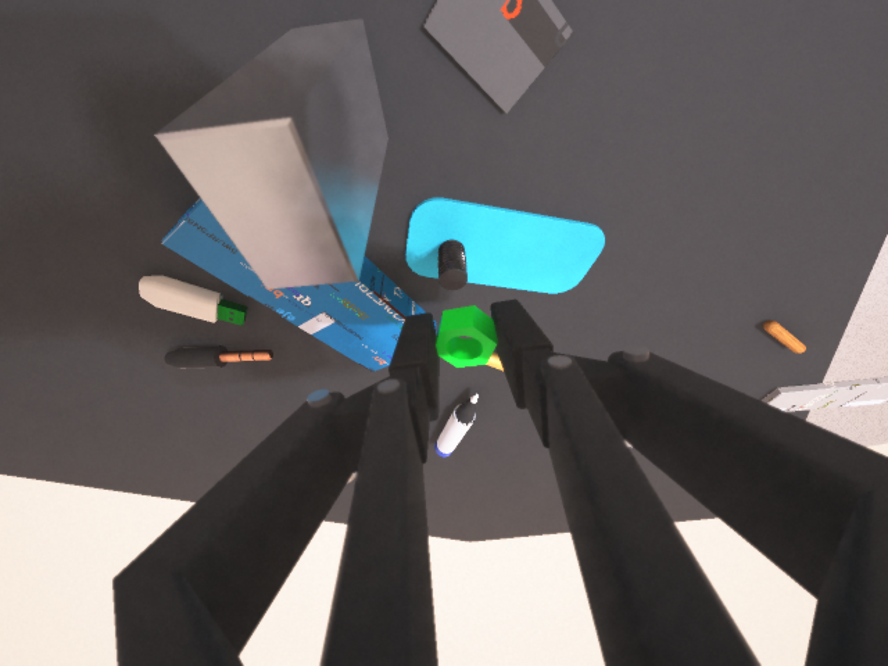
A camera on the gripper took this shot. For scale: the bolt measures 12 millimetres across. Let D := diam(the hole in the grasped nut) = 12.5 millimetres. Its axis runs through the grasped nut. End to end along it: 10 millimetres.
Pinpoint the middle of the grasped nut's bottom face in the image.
(466, 326)
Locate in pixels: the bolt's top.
(453, 280)
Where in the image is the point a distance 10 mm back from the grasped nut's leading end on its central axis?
(464, 348)
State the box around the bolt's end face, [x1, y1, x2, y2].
[438, 269, 467, 290]
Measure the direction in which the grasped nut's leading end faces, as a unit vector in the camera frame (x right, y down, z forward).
[0.11, -0.73, 0.68]
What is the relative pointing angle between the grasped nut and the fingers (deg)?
26
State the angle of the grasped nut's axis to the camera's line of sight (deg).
46
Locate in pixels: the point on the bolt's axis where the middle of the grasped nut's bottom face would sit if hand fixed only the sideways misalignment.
(455, 324)
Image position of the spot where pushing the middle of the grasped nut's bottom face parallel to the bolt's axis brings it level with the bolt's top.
(462, 283)
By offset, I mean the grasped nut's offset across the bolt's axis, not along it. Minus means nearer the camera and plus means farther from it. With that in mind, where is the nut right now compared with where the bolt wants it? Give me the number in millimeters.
+1.8 mm
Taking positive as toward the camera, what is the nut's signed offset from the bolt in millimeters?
-1.8 mm
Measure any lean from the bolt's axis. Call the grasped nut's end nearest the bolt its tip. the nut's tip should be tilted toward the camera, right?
yes
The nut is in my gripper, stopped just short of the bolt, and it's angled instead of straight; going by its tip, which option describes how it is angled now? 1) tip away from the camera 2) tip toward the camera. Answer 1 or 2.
1
